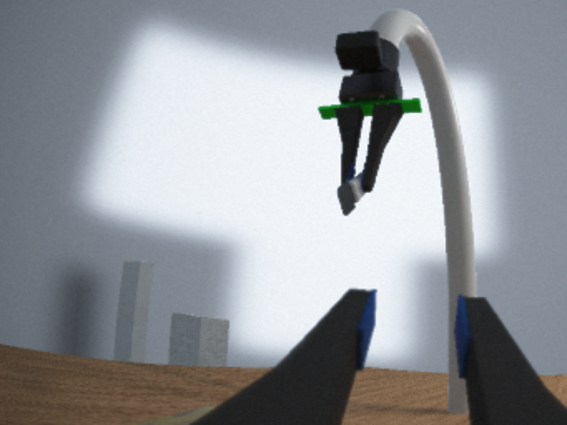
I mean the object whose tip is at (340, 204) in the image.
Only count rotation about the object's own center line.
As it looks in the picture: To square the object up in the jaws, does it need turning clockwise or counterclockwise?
Clockwise

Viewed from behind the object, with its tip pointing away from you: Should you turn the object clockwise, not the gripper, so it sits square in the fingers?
No

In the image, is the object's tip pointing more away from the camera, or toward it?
Toward

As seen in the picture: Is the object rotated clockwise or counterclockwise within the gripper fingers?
Counterclockwise
